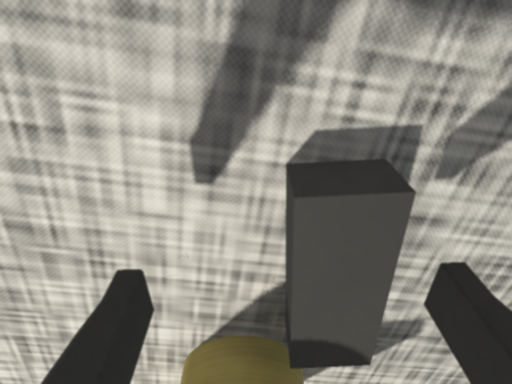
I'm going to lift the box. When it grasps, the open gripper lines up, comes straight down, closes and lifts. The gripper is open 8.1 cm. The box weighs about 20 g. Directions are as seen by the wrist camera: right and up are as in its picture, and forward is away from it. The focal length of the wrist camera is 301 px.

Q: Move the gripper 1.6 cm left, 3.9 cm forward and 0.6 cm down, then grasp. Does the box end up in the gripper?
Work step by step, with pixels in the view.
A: Open fingertips: [145, 273] and [338, 269]
Their height above the table: 0.9 cm
Way in: a finger hits the box at [347, 310].
Answer: No.
